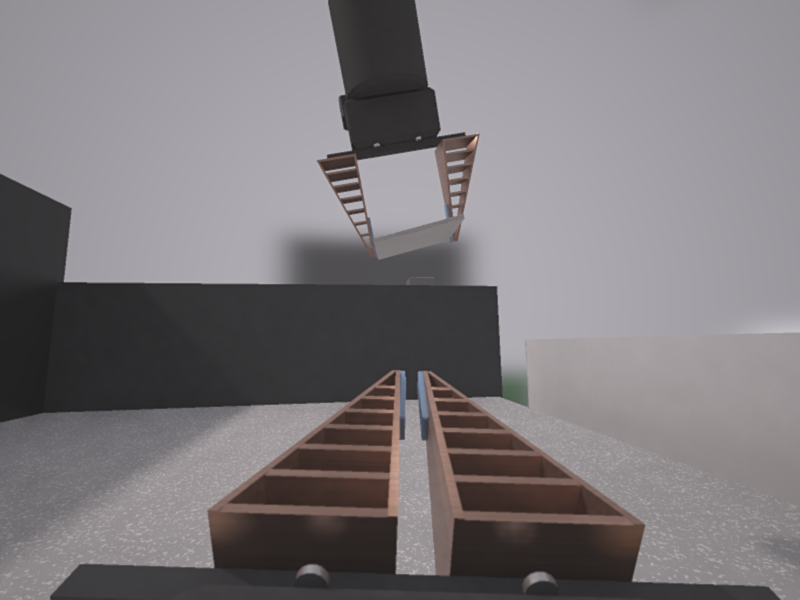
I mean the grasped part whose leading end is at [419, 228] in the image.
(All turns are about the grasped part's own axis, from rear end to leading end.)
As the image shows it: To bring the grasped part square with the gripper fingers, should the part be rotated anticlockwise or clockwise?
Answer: clockwise
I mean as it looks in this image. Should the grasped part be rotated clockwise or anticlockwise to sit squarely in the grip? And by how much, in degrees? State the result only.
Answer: 4.6 deg clockwise
